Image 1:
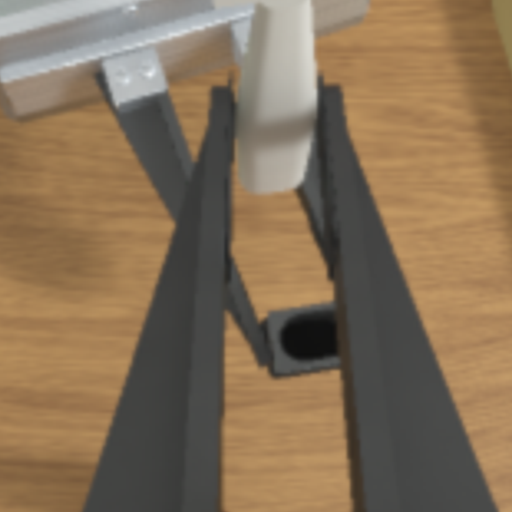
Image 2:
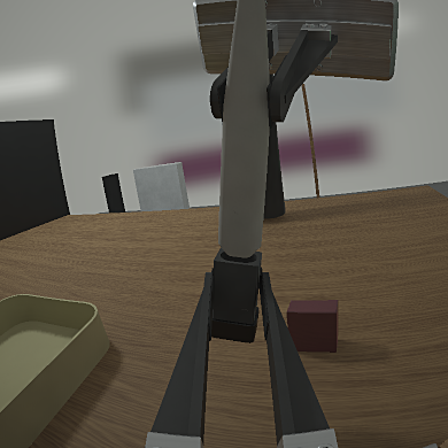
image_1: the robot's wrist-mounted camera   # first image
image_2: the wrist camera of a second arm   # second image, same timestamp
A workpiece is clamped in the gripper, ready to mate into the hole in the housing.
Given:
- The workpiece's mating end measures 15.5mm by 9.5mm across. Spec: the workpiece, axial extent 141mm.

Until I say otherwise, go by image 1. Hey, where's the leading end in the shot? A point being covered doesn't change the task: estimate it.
(271, 176)
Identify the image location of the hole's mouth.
(316, 335)
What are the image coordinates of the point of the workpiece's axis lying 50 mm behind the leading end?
(275, 114)
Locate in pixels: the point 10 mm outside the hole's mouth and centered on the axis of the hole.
(319, 333)
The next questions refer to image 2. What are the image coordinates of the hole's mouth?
(238, 256)
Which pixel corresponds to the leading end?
(238, 253)
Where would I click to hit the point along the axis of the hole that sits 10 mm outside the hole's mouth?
(239, 238)
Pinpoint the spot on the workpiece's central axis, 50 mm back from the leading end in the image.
(246, 111)
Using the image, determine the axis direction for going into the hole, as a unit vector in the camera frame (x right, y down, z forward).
[-0.04, 0.98, 0.18]
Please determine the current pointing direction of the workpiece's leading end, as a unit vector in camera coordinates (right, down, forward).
[-0.04, 0.98, 0.18]
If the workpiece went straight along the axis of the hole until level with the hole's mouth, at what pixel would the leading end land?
(235, 300)
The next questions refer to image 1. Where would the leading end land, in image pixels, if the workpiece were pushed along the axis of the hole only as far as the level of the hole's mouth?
(269, 194)
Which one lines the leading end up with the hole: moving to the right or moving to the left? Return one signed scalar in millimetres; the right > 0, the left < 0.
12
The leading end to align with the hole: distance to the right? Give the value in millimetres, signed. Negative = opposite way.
12
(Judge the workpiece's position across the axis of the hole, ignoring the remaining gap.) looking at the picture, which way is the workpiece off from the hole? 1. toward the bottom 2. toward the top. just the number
2
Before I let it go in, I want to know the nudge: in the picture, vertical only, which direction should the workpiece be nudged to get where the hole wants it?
Down
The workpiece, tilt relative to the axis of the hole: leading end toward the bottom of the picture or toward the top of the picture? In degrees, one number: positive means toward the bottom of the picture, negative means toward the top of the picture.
0
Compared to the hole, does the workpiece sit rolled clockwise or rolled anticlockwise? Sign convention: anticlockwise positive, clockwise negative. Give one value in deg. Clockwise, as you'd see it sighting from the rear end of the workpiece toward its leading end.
0
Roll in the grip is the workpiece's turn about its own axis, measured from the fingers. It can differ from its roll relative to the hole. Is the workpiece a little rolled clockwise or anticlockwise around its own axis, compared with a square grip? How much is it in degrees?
Anticlockwise, 8 deg
